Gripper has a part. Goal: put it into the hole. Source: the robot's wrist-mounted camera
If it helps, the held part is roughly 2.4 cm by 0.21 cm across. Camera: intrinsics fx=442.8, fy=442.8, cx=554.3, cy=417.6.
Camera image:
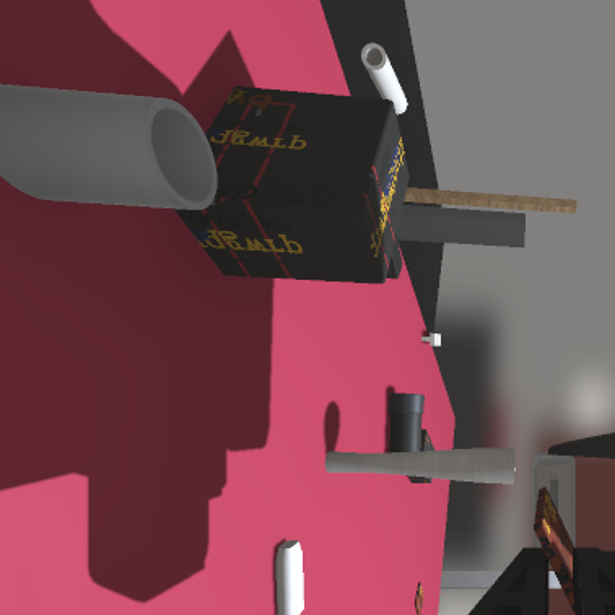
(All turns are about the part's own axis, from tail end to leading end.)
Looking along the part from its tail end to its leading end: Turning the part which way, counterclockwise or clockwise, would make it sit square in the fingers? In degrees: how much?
Clockwise, 25°
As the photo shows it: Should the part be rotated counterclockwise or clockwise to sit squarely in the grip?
Clockwise
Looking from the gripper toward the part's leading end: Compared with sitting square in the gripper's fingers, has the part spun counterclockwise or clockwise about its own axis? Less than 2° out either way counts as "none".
Counterclockwise
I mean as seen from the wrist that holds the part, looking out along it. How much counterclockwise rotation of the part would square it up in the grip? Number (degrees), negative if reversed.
-25
